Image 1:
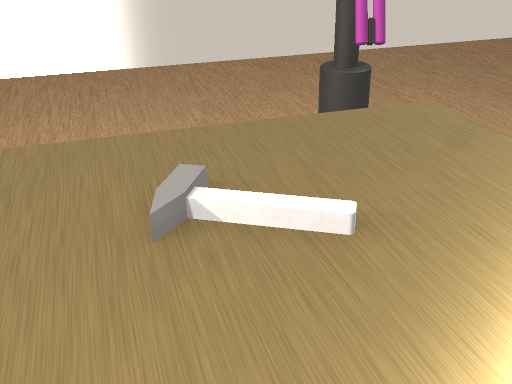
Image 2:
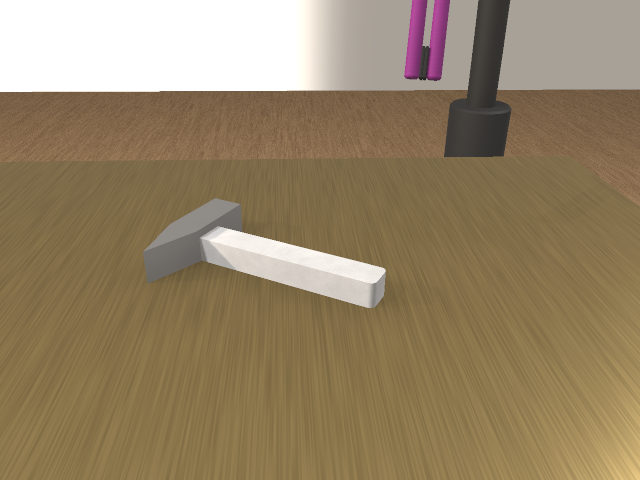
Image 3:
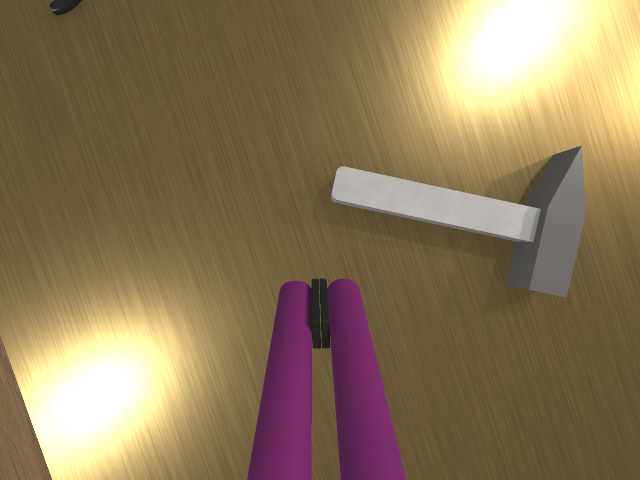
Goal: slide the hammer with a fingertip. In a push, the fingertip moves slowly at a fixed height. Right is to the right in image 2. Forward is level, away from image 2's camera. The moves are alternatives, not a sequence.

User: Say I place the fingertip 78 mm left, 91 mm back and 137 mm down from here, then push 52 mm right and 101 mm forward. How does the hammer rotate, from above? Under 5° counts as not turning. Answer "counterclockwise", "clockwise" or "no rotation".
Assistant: counterclockwise

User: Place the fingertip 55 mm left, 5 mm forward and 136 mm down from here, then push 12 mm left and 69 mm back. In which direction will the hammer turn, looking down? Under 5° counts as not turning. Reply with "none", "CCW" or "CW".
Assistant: CW

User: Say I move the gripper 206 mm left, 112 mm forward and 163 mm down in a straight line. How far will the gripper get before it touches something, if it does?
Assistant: About 256 mm

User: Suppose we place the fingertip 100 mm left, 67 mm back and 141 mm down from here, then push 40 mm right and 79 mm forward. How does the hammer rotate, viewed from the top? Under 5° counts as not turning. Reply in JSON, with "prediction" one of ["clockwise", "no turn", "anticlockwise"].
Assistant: {"prediction": "anticlockwise"}

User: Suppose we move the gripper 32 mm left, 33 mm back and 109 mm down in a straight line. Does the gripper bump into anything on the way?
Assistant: No

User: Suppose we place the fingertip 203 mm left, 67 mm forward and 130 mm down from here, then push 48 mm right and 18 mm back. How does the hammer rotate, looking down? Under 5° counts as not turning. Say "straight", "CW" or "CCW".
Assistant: CW

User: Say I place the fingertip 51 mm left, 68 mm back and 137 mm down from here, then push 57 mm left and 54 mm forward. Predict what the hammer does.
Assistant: It slides, and turns counterclockwise by about 10° (seen from above).

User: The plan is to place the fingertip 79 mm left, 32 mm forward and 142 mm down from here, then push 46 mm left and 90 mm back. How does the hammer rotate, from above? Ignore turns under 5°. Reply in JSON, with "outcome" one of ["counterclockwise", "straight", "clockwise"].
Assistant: {"outcome": "clockwise"}

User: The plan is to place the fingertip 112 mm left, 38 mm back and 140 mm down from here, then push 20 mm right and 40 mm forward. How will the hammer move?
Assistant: It slides, and turns counterclockwise by about 25° (seen from above).

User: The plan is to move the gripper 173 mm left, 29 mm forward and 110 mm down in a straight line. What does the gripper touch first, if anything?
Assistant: Nothing

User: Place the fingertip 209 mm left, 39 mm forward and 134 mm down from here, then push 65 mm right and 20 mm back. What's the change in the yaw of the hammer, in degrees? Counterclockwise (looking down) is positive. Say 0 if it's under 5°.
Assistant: 0

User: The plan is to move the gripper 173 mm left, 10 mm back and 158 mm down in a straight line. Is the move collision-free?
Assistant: No.

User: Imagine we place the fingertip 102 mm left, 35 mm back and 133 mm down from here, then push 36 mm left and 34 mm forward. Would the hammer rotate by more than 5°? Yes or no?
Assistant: Yes

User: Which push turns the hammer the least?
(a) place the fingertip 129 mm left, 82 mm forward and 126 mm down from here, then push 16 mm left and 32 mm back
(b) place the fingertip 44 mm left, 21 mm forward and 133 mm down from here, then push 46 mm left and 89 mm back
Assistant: (a)

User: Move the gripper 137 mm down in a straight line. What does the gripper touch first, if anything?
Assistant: Nothing
